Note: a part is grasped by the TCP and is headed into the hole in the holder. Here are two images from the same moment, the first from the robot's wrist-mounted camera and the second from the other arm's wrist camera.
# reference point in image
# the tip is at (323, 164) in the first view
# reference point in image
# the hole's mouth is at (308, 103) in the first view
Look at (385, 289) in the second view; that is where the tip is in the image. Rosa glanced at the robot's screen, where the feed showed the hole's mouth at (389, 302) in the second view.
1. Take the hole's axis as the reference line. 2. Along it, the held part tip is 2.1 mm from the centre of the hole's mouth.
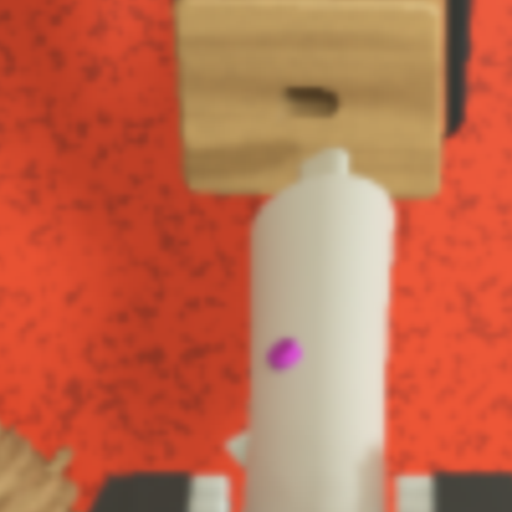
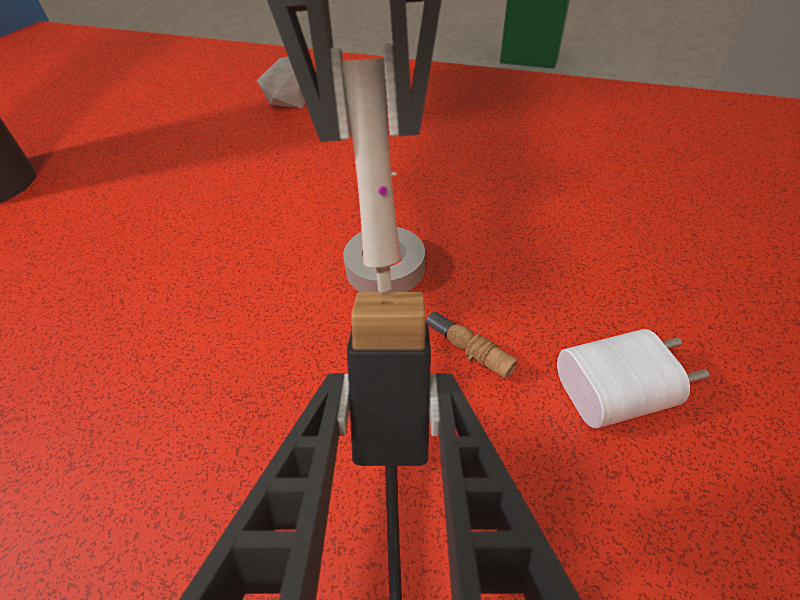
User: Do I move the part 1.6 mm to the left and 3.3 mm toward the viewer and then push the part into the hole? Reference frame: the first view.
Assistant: No. Tilt the part's back end 3° to the left and 5° away from the viewer, pivoting on its tip. Twist it 31° clockwise, as seen from its back end. Then make that move, and guide it straight in.
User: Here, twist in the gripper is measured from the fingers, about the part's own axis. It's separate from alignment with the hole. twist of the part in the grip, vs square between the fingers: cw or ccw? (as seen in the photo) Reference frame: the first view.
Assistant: ccw
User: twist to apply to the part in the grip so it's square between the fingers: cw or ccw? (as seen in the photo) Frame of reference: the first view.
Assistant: cw
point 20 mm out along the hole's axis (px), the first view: (279, 286)
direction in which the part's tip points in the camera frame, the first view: [0.03, -0.48, 0.87]
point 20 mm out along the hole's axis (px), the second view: (388, 223)
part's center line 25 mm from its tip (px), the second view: (376, 192)
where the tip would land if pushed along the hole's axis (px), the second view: (385, 297)
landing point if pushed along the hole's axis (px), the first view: (325, 147)
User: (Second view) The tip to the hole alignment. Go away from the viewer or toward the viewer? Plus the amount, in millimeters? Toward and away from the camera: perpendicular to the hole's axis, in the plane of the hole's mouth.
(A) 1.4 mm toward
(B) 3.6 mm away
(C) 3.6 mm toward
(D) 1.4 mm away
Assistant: C
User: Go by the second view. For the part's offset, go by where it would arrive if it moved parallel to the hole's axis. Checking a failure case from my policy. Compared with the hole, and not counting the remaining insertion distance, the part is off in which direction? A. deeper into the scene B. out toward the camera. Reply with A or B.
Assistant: A
